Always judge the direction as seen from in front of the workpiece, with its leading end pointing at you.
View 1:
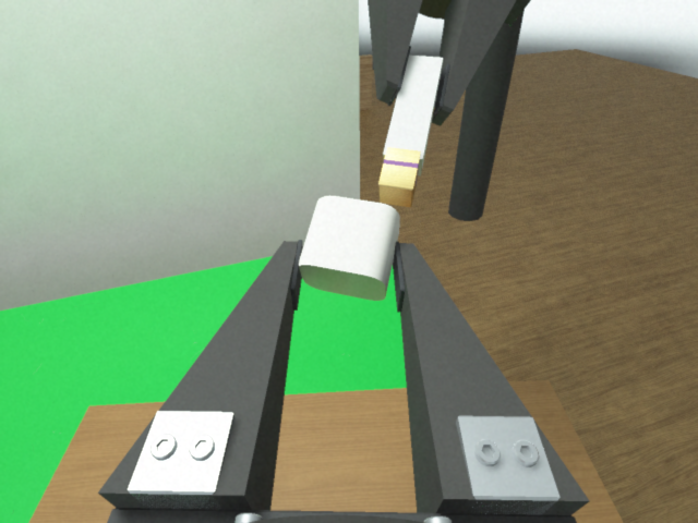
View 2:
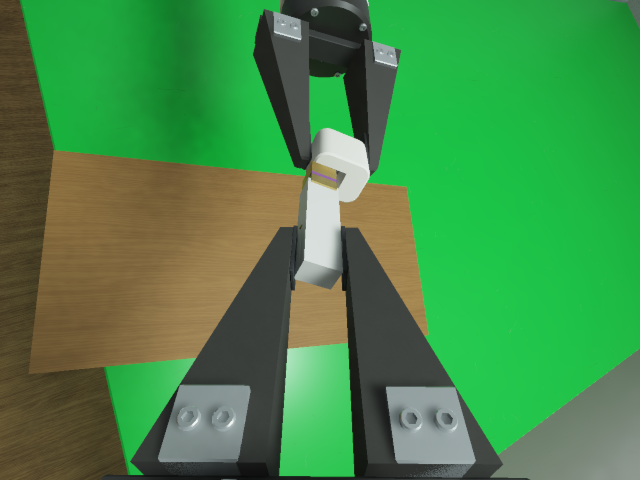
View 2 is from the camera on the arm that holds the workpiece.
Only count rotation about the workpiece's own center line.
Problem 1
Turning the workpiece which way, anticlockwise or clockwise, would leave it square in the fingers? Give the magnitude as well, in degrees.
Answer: clockwise, 23°
